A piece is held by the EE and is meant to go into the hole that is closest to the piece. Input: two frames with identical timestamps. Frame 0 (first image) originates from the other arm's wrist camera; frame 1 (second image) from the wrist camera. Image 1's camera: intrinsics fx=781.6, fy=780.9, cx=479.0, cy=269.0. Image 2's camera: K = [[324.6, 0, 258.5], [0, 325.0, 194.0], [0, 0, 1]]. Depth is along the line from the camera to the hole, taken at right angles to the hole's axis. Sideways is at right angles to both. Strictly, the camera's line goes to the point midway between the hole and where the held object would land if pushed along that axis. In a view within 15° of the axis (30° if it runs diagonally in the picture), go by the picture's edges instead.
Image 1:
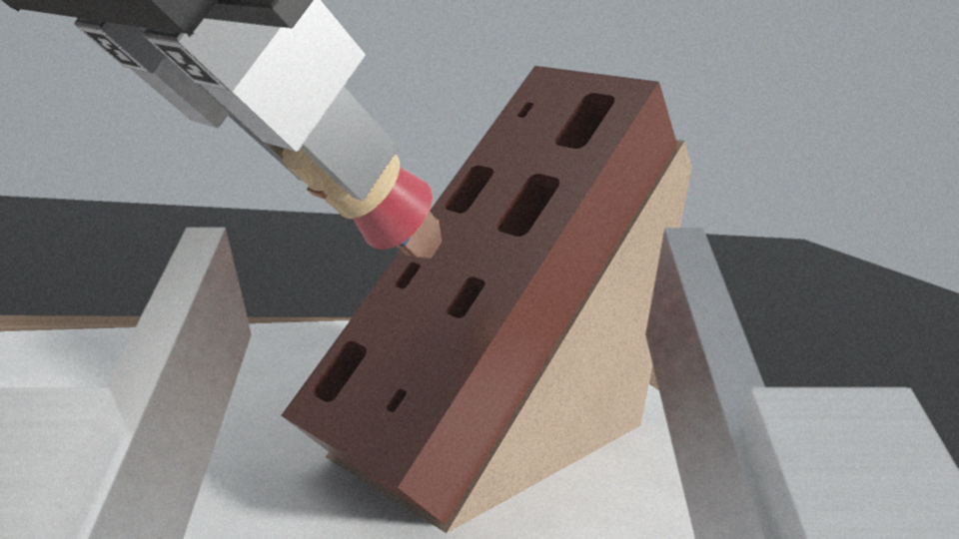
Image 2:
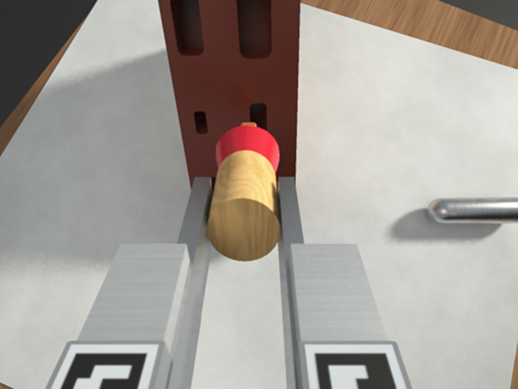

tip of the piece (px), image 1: (433,248)
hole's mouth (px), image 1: (465,297)
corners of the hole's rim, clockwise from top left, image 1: (469,275), (487,281), (461,320), (443,312)
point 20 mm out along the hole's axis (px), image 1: (443,266)
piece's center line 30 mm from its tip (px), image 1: (386,202)
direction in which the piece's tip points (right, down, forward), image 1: [0.47, 0.49, 0.73]
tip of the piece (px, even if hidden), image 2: (248,130)
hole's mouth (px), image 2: (258,119)
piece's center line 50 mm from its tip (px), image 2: (245,197)
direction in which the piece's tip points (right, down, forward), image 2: [0.00, -0.62, 0.78]
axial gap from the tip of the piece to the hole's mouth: 0.0241 m
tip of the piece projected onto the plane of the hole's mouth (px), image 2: (248,114)
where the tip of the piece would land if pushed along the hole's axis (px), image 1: (460,285)
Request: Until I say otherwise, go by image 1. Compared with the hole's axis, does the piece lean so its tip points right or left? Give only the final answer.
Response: right
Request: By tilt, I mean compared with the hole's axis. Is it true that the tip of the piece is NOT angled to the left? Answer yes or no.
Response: yes
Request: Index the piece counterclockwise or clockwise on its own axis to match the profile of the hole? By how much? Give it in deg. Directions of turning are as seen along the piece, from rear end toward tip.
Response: counterclockwise, 2.0°
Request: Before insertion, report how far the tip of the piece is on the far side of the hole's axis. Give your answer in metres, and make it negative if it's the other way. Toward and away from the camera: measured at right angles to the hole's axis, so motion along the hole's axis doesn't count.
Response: 0.0064
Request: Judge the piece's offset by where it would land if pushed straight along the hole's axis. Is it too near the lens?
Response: No
